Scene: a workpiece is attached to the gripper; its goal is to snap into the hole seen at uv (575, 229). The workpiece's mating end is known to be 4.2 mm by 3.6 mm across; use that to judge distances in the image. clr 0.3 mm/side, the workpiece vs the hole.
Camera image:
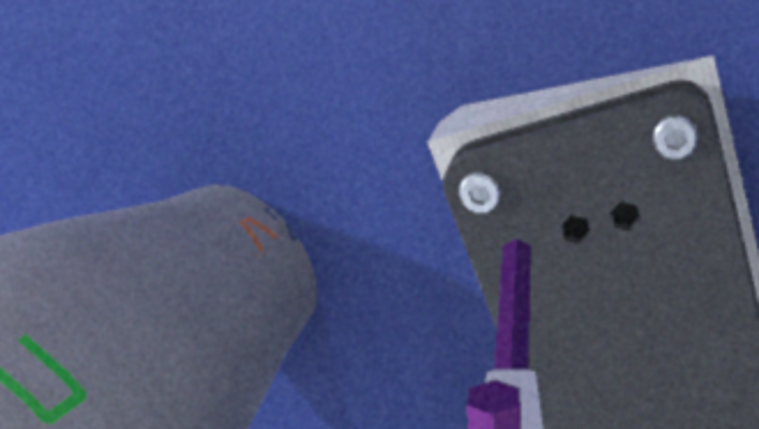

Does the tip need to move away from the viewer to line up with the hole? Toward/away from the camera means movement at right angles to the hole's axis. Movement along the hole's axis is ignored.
Yes

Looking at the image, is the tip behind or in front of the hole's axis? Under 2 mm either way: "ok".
In front

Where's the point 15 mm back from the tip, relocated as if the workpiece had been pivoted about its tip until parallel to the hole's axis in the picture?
(501, 305)

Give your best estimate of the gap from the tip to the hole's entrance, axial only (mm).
21.1 mm

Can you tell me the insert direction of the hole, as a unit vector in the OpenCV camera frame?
[0.10, -0.56, 0.82]

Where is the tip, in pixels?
(516, 251)

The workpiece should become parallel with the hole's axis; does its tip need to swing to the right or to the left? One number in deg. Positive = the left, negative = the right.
-7

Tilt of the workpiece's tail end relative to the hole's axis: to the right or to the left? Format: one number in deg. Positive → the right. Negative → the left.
7

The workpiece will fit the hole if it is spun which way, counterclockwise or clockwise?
counterclockwise

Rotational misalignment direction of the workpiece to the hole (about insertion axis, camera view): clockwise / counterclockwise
clockwise

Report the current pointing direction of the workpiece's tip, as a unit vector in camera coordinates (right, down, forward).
[0.00, -0.62, 0.78]

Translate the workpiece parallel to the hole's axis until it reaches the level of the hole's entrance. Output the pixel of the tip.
(534, 191)

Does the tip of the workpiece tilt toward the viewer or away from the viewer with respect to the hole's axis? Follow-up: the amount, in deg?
Toward, 3 degrees

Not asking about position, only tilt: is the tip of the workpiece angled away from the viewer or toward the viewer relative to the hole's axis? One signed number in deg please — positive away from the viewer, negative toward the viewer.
-3

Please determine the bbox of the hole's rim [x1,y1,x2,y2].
[560, 215, 591, 243]

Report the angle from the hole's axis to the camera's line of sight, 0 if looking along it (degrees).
23 degrees

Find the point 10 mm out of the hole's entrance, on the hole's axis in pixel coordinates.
(570, 257)
